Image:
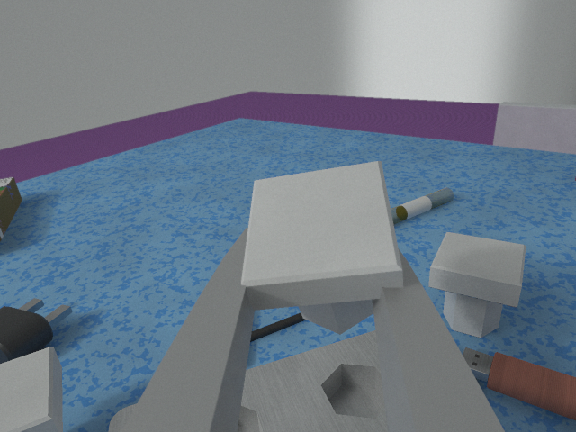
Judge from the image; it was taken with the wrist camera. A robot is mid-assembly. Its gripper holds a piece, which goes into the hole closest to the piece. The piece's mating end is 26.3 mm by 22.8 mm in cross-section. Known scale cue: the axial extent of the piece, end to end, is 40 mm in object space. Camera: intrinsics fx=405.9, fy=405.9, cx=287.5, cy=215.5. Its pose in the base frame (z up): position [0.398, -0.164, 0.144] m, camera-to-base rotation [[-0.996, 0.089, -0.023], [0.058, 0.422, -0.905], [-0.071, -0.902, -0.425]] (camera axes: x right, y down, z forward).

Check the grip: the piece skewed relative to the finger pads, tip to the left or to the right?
Right

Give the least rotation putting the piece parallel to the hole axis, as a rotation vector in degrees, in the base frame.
[20, -11, 0]

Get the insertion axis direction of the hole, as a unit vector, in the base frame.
[0.00, 0.00, -1.00]

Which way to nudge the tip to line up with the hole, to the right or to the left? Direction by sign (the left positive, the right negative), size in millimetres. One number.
-6.0

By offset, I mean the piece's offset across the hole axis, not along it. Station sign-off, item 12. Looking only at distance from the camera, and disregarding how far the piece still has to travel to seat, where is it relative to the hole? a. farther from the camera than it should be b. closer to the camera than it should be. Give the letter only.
b

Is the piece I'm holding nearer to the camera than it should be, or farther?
It's nearer than it should be.

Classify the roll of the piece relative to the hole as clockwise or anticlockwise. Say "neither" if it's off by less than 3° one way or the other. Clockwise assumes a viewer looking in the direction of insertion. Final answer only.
Clockwise

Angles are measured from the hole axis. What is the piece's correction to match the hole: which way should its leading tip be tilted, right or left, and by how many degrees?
Left, 7 degrees

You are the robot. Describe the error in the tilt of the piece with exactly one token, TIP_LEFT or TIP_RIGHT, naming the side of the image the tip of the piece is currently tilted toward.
TIP_RIGHT

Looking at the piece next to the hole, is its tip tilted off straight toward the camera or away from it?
Its tip is tilted off away from the camera.
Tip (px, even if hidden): (338, 298)
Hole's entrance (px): (357, 389)
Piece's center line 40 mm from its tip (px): (316, 216)
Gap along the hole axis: 41.7 mm
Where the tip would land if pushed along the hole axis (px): (340, 391)
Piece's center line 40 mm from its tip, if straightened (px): (335, 182)
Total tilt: 23°
